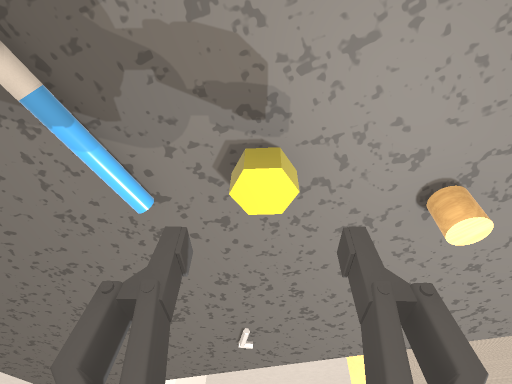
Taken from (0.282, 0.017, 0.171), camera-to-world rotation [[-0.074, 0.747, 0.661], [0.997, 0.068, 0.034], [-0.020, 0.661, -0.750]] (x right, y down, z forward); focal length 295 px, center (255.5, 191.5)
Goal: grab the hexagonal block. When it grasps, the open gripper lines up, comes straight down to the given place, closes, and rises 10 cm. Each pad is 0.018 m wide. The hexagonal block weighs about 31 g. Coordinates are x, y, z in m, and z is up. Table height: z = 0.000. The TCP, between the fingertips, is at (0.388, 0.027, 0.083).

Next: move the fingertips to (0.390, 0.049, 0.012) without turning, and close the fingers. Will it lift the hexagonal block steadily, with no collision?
No.

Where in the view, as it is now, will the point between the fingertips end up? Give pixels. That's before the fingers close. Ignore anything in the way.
(298, 158)

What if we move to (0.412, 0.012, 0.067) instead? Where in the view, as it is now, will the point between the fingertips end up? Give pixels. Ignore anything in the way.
(235, 242)

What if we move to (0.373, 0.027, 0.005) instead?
(266, 125)

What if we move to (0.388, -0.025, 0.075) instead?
(155, 219)

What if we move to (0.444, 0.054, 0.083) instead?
(302, 302)

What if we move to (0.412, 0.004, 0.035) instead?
(225, 201)

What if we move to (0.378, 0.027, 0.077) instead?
(266, 214)

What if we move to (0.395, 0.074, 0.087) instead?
(363, 261)

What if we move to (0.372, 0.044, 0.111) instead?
(316, 274)
